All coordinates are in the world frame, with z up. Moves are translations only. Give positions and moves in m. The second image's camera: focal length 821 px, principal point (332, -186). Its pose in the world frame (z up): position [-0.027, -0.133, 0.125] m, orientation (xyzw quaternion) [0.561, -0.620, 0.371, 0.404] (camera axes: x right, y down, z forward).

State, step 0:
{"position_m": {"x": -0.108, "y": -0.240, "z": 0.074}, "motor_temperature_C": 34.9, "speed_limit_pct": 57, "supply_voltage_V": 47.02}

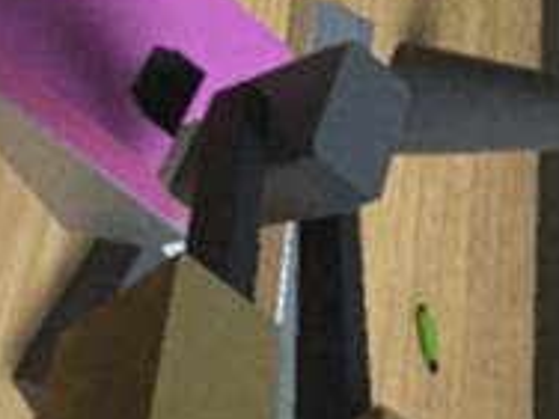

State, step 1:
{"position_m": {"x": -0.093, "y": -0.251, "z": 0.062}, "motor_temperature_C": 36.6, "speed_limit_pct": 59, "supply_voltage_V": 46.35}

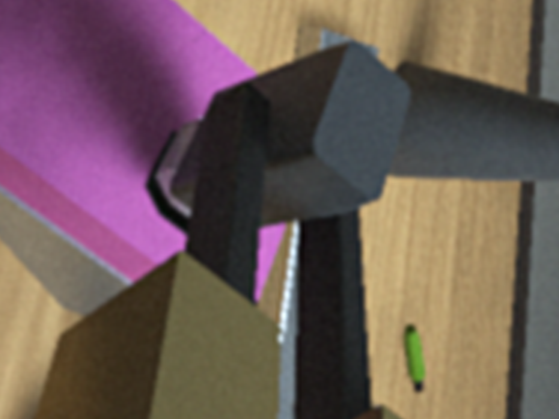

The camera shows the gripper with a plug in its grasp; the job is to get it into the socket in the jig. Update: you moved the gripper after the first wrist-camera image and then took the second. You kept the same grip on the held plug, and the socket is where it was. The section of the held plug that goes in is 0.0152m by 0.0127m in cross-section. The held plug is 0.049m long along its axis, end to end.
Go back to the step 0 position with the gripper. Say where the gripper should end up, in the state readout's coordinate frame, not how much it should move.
{"x": -0.108, "y": -0.240, "z": 0.074}
